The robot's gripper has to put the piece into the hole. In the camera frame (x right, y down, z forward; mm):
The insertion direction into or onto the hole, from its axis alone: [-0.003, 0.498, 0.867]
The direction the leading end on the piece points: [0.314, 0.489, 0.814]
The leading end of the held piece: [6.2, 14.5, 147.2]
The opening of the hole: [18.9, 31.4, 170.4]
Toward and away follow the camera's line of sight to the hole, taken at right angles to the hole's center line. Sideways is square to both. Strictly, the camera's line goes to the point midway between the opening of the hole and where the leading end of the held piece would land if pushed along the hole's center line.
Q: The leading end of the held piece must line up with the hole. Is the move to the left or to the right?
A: Right

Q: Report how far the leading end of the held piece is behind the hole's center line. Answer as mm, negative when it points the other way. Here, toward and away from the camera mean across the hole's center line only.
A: 0.4

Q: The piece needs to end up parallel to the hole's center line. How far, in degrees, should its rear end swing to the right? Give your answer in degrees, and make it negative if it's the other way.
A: 18
